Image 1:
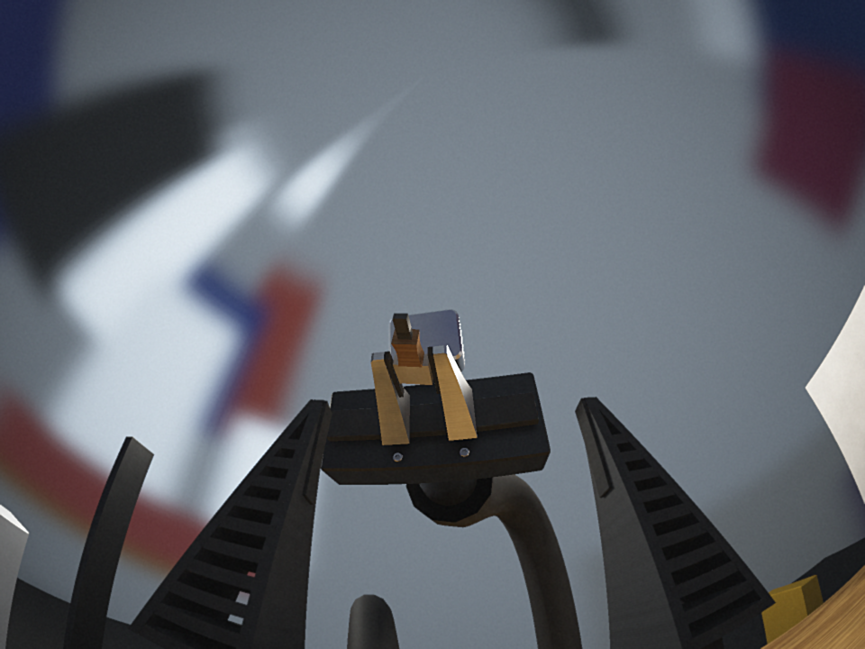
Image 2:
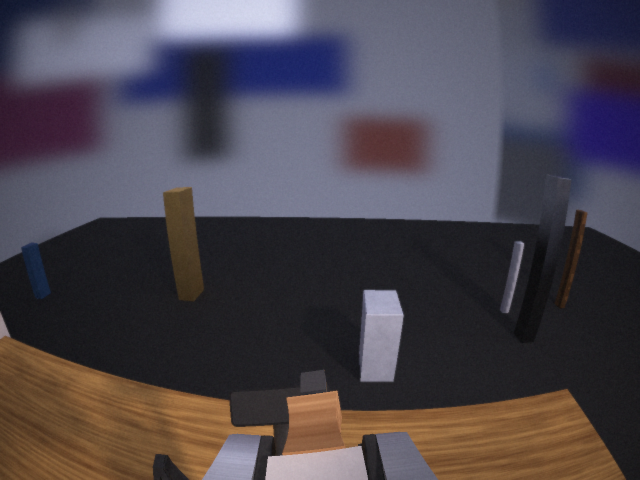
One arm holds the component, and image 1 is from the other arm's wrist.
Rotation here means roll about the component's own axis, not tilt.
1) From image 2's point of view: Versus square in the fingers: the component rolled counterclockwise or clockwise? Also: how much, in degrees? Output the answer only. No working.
Counterclockwise, 8°
